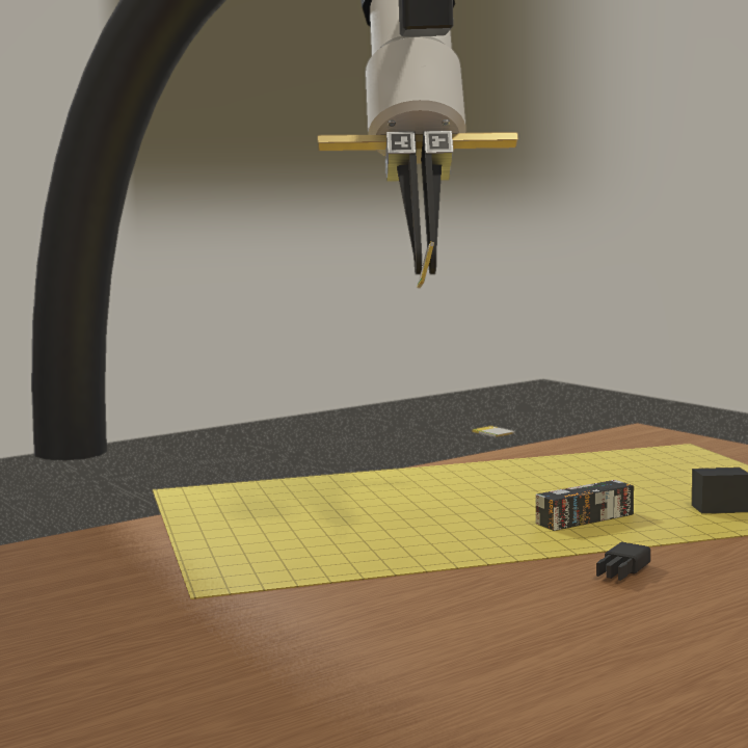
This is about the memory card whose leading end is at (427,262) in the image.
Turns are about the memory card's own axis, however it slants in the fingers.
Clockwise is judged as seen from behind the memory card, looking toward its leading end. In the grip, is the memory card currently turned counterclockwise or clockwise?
counterclockwise
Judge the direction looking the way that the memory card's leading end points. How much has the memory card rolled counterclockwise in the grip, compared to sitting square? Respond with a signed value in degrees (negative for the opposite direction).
16
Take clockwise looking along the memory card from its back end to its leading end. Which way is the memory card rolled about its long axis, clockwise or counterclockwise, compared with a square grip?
counterclockwise
